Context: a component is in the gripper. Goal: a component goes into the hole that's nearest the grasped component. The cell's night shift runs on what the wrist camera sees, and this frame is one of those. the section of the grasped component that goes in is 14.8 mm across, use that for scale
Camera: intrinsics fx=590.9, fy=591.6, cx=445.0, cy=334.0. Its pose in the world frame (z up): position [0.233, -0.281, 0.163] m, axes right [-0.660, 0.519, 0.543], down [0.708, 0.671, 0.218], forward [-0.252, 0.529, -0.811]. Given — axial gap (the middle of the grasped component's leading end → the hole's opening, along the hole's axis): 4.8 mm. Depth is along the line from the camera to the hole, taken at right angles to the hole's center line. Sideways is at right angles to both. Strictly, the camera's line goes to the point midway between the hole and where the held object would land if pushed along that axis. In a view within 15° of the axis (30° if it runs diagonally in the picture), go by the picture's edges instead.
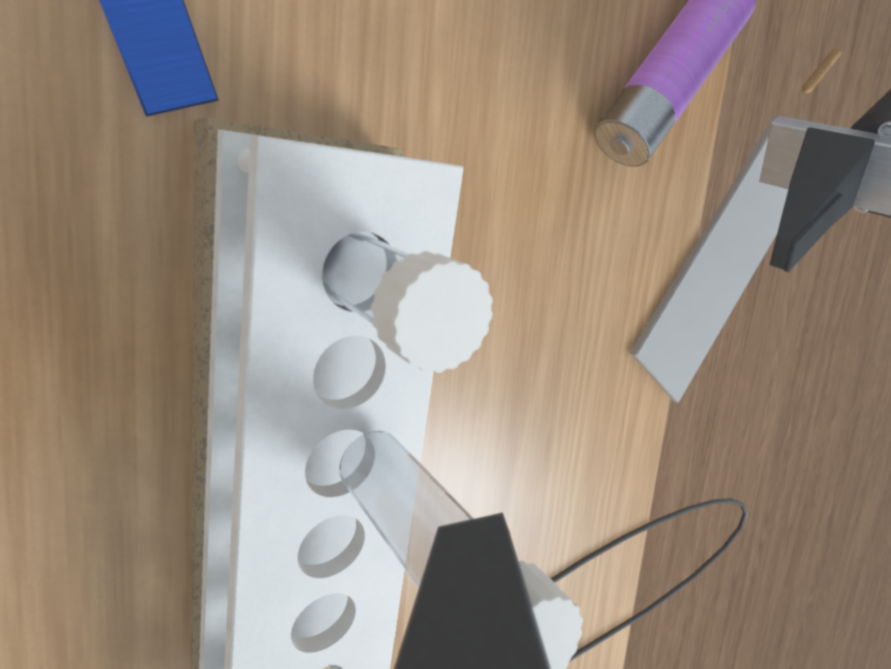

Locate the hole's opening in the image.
(341, 463)

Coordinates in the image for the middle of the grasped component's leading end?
(369, 459)

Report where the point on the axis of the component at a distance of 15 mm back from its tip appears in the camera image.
(399, 495)

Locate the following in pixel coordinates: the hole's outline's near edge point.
(320, 441)

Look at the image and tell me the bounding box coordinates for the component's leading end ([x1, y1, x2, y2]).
[340, 432, 397, 486]

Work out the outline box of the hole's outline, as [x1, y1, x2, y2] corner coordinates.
[304, 429, 374, 497]

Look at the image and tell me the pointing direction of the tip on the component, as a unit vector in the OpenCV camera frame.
[-0.50, -0.30, 0.81]

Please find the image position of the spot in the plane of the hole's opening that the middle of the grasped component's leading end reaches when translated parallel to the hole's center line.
(360, 449)

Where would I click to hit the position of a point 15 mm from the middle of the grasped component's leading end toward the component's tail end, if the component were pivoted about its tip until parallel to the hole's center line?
(402, 495)

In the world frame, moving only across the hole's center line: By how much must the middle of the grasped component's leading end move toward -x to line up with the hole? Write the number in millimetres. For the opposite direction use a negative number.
-5

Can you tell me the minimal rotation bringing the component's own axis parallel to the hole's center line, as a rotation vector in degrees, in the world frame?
[-2, -1, 0]

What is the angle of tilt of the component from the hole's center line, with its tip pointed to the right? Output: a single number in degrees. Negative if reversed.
1.4

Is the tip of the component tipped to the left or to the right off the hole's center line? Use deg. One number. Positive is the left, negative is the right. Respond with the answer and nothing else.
-1.4

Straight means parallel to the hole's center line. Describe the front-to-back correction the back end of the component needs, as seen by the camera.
Leaning away from the camera

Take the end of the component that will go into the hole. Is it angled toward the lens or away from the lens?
Away from the lens

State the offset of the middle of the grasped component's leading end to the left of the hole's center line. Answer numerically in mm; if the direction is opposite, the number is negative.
-5

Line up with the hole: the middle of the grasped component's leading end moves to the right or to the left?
left

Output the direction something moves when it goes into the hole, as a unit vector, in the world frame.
[-0.07, -0.07, -1.00]
